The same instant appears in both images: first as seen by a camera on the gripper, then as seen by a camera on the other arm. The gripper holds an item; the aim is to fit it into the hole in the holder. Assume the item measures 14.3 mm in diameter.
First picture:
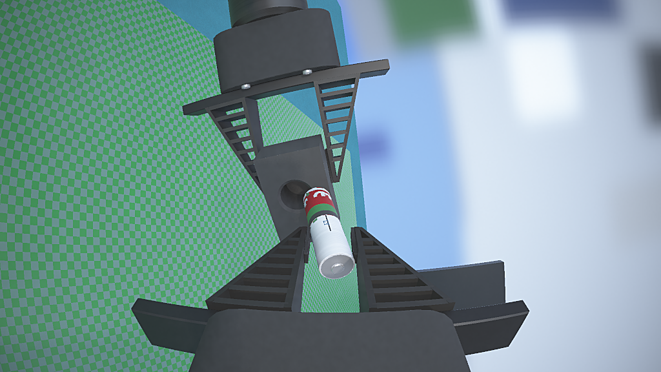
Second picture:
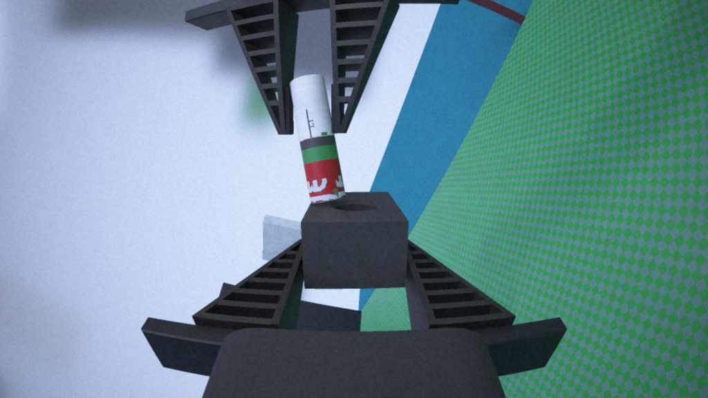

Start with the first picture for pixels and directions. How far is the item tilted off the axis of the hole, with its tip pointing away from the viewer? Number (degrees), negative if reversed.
-3
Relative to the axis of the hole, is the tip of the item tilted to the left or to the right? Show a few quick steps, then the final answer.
Tip at [316, 199]
50 mm back along its center line: [337, 267]
If it were straight, that would be at [310, 259]
The difference has a component of 28.0 px to the right
At about 2.64 px/mm, that's 28.0 / 2.64 = 10.6 mm
Its rear end leans asin(10.6 / 50) = 12° that way, so its tip points to the left
So: Left
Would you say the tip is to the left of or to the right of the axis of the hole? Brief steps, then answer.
Tip at [316, 199], hole at [295, 197]
Gap along the axis ≈ 1.6 mm
Pushed straight in, it lands at [316, 197]
Its miss has a component of 20.9 px to the right
Scale that way ≈ 1.91 px/mm
Offset = 20.9 / 1.91 = 10.9 mm
So: Right
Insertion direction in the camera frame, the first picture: [0.00, -0.41, 0.91]
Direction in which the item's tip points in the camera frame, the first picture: [-0.19, -0.49, 0.85]
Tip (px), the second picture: [328, 200]
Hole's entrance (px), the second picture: [355, 205]
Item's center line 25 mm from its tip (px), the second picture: [317, 138]
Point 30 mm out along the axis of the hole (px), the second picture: [355, 127]
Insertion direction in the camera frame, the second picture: [0.01, 0.98, 0.20]
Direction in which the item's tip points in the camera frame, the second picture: [0.18, 0.98, 0.07]
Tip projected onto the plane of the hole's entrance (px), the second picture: [328, 203]
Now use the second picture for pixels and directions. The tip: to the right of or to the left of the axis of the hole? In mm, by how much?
10.7 mm left
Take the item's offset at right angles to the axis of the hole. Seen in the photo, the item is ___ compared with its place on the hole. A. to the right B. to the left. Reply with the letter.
B
